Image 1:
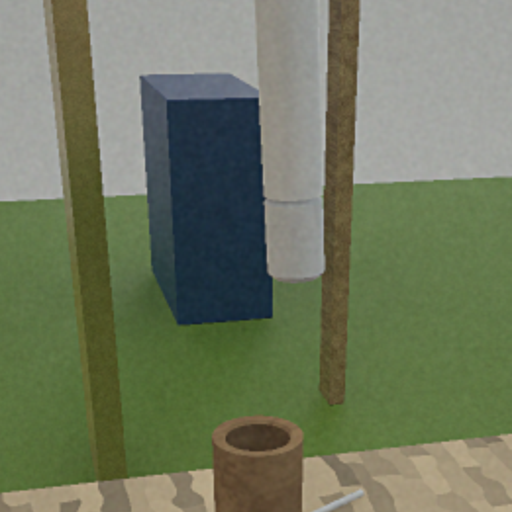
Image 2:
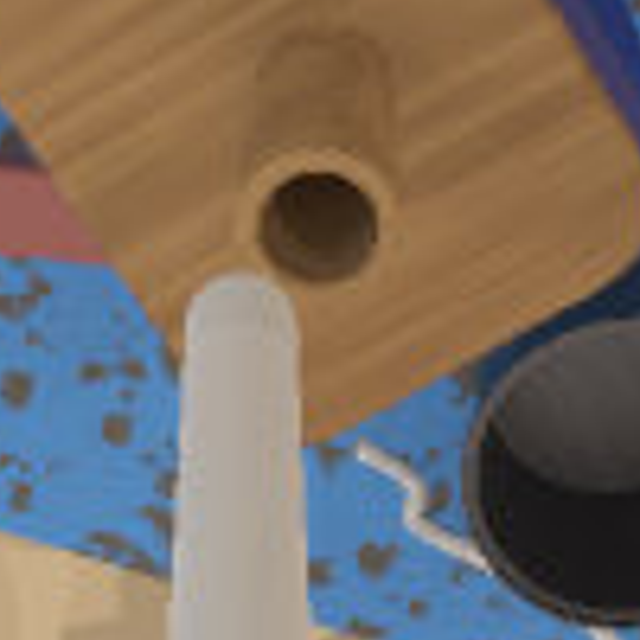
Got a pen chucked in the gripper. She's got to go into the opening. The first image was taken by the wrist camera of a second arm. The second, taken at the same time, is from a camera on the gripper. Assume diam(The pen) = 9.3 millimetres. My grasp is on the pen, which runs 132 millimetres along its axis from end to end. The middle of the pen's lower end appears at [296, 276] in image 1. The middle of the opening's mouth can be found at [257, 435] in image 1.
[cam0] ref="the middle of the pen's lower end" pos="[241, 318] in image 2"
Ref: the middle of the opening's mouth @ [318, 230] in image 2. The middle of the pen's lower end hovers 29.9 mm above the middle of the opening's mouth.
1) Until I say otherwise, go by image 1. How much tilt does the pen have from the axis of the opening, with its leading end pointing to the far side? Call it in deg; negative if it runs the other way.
-1

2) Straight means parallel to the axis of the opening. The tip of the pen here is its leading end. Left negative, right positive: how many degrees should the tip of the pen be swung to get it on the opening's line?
-3°

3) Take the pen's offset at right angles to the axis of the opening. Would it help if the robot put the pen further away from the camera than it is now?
Yes

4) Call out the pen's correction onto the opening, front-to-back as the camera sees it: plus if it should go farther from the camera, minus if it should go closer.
+1.5 mm

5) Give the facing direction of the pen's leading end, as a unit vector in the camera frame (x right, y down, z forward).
[0.04, 0.88, 0.48]

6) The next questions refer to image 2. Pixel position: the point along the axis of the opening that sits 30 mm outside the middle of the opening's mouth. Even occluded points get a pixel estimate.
[313, 349]

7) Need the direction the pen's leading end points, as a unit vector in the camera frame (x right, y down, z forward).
[0.00, -0.40, 0.92]

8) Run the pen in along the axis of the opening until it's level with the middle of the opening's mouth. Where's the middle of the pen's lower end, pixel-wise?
[254, 203]

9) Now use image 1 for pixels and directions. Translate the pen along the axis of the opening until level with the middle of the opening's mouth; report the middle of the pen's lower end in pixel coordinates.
[294, 438]
